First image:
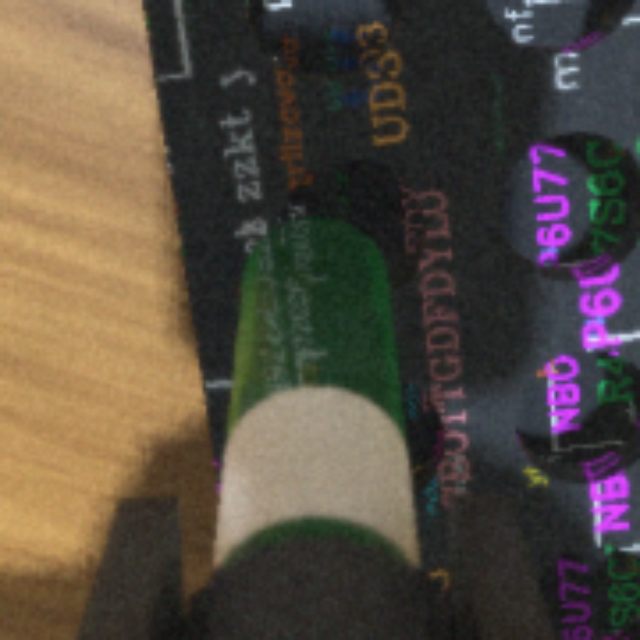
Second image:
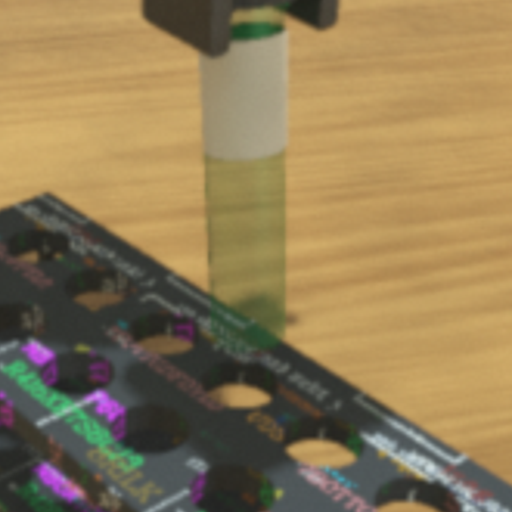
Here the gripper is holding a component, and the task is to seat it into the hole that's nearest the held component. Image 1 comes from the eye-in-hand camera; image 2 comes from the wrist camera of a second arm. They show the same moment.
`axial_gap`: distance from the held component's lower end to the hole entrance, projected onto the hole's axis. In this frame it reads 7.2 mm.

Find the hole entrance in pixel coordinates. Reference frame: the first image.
(351, 234)

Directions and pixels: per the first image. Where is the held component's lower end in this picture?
(315, 281)

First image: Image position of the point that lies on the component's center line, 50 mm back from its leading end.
(316, 577)

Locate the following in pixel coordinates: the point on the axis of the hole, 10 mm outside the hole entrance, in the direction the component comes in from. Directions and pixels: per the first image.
(354, 257)

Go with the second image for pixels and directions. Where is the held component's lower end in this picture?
(248, 338)

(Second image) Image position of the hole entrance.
(239, 383)

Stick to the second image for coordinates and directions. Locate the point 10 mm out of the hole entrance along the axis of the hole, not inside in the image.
(243, 339)

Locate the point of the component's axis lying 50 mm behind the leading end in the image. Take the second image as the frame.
(242, 53)

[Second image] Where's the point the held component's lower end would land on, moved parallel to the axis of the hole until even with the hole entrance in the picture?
(245, 369)

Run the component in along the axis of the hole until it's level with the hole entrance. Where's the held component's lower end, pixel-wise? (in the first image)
(315, 263)

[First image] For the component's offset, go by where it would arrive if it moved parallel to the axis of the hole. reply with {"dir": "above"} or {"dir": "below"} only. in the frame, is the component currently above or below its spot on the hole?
{"dir": "below"}

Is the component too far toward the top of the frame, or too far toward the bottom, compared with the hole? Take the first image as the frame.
Too far toward the bottom

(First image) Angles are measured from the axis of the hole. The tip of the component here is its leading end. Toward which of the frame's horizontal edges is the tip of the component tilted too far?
Toward the top edge

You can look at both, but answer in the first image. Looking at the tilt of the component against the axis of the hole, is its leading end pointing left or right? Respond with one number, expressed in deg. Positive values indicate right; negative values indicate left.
0.0

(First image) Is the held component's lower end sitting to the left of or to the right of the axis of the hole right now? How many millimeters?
left, 3.7 mm

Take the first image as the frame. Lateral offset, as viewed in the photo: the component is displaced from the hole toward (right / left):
Left
